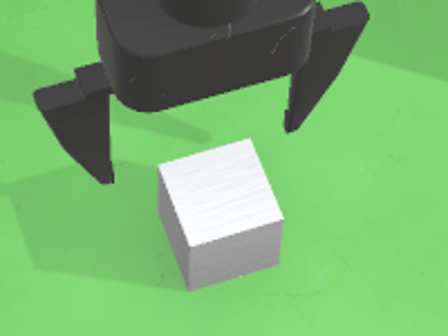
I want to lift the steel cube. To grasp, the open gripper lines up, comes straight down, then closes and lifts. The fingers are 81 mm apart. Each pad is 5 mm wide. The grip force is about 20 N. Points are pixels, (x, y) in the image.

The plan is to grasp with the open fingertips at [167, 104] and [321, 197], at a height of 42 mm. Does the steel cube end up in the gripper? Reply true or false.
false
